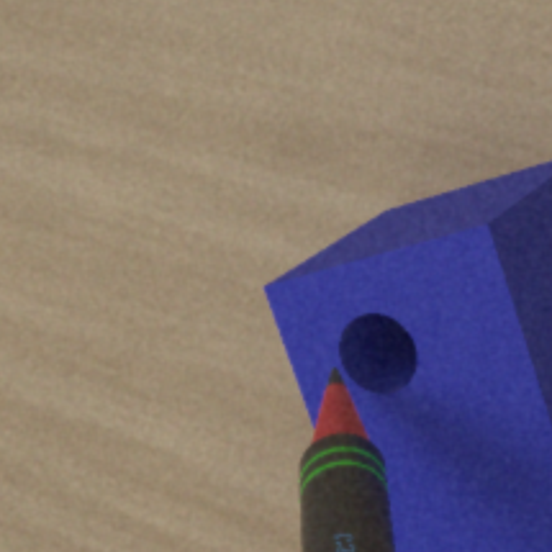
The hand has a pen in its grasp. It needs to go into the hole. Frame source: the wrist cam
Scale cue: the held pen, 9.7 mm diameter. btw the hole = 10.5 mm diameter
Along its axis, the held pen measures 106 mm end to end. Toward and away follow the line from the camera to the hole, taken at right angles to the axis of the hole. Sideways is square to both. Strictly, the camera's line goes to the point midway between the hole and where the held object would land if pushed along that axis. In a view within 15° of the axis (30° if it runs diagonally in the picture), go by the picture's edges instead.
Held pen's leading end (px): [334, 370]
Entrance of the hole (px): [377, 354]
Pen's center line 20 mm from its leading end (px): [341, 457]
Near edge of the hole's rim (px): [407, 330]
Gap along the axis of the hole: 2.2 mm
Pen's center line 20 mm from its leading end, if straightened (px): [260, 428]
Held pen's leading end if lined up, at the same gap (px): [370, 359]
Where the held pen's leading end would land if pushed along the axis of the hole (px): [342, 365]
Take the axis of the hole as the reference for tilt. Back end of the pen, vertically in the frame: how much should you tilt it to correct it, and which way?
24°, up
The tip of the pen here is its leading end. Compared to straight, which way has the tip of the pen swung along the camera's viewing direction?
Away from the camera
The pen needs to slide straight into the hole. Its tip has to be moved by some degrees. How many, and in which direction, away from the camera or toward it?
15 degrees, toward the camera.
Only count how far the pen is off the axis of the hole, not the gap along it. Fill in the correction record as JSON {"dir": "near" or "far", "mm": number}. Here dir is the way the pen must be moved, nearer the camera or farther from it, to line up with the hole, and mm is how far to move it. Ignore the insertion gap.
{"dir": "near", "mm": 5.0}
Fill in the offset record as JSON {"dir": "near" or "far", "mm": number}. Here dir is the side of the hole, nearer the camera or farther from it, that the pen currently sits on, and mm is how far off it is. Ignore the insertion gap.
{"dir": "far", "mm": 5.0}
